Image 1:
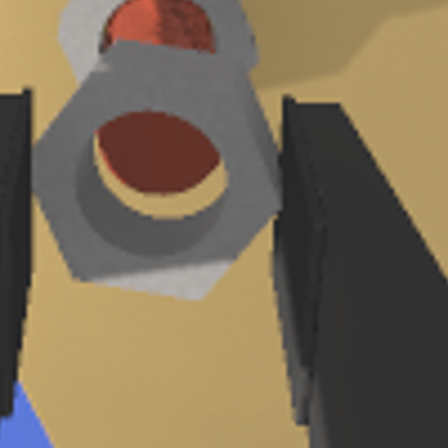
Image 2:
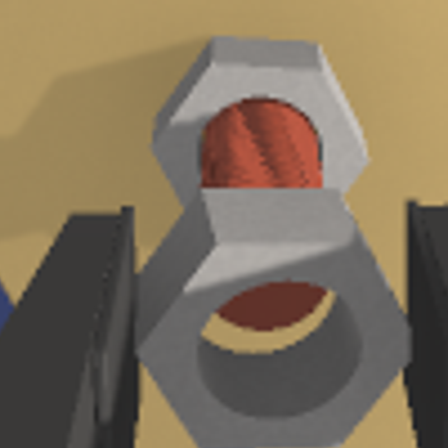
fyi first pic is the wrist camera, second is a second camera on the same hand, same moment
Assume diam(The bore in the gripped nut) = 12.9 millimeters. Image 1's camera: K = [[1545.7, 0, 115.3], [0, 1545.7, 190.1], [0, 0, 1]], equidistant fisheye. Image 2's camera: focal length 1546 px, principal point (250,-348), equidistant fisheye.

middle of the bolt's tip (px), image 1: (161,139)
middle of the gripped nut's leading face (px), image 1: (165,150)
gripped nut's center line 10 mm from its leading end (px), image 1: (150,184)
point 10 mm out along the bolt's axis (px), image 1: (162,180)
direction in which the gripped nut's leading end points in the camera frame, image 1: [0.15, -0.31, 0.94]
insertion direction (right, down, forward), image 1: [0.02, -0.38, 0.92]
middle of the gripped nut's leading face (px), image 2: (260,288)
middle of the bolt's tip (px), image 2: (263,273)
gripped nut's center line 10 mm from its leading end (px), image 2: (279,350)
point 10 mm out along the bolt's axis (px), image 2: (265,327)
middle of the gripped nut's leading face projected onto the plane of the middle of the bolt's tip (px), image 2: (259,274)
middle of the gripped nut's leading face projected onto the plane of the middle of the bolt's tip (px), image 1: (165,139)
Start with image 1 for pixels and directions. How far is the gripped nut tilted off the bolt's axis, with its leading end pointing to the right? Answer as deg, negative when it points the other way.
8
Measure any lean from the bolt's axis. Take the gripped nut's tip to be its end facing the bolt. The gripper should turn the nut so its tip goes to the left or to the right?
So the tip goes to the left.
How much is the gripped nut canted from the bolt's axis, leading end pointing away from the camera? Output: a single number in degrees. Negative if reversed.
5
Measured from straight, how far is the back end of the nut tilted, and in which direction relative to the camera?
5°, toward the camera
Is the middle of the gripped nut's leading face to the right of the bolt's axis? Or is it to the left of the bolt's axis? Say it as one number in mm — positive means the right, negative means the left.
0.3
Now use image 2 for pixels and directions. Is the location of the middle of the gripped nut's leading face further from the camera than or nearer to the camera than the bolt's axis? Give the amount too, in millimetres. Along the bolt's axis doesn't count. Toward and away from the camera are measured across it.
0.0 mm
